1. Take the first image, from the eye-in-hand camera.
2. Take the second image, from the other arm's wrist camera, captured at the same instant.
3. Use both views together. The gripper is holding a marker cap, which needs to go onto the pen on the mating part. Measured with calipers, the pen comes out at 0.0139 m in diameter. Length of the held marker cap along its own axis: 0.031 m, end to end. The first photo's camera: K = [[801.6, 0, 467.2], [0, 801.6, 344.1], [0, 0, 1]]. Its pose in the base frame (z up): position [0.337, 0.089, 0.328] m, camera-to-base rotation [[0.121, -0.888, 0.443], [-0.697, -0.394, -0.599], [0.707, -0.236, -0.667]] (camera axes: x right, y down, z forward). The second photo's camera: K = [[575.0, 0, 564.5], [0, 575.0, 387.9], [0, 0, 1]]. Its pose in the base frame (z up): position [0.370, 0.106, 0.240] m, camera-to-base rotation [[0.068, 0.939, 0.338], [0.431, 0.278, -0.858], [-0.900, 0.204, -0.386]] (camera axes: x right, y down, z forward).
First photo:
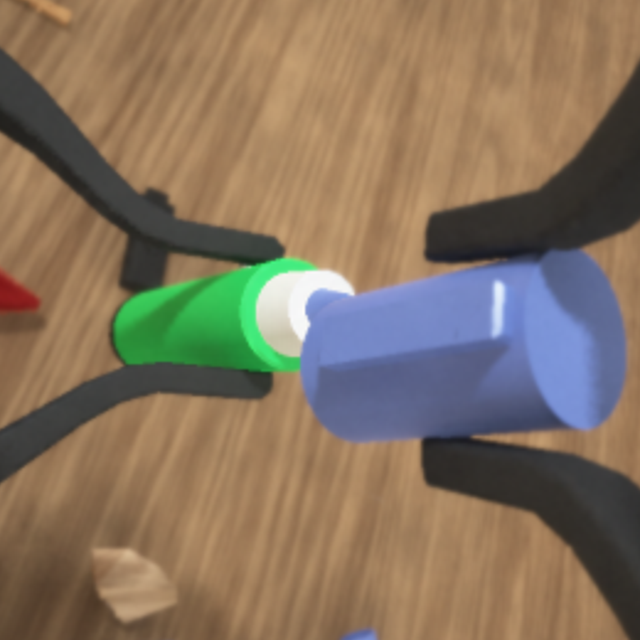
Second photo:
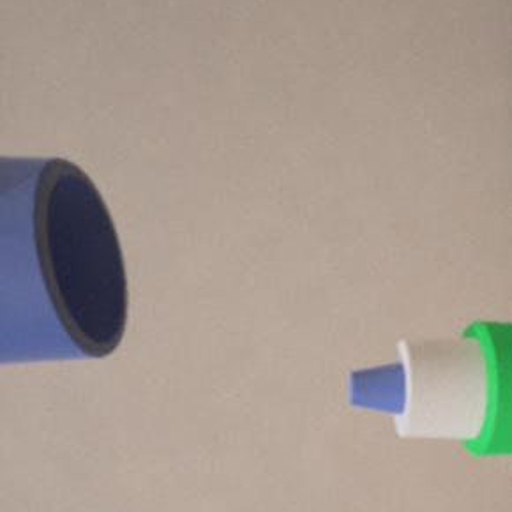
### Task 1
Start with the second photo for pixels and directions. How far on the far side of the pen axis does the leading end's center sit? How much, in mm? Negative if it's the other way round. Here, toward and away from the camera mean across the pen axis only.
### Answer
-12

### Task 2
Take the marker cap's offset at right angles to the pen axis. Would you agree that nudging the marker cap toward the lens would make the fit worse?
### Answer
Yes

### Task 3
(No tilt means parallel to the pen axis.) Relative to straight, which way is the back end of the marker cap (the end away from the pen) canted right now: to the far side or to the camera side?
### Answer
Far side

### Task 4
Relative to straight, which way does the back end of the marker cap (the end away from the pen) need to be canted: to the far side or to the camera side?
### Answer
Camera side

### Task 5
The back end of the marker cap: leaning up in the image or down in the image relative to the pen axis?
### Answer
Down
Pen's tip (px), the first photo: (346, 307)
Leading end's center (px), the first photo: (357, 369)
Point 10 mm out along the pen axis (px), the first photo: (386, 301)
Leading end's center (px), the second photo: (90, 261)
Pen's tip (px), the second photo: (350, 388)
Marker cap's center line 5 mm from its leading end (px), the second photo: (19, 262)
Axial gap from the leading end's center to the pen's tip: 23 mm
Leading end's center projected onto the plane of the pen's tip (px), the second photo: (363, 283)
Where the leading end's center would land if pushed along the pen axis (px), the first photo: (264, 373)

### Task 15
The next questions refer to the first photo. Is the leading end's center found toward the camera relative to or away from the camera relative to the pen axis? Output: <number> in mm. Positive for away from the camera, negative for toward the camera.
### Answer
-15

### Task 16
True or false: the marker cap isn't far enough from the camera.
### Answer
True
